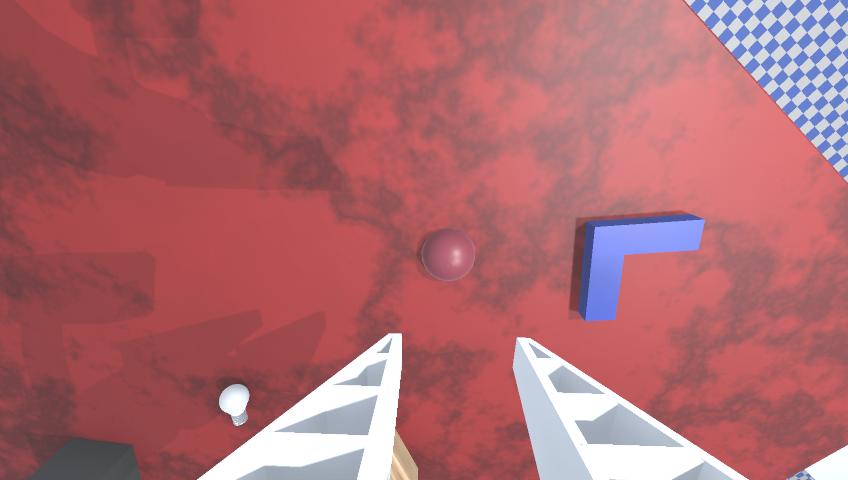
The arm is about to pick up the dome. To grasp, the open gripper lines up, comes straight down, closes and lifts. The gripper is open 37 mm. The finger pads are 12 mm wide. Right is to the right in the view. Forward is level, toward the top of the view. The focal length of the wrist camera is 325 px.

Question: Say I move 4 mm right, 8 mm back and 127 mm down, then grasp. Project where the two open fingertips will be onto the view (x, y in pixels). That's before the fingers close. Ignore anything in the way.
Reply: [424, 238] and [477, 239]

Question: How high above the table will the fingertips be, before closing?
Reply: 13 mm

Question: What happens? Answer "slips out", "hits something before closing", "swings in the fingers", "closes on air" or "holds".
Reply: slips out

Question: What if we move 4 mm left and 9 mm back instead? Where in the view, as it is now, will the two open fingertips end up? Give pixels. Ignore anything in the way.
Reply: [389, 370] and [499, 373]

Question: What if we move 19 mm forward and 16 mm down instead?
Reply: [404, 275] and [509, 278]
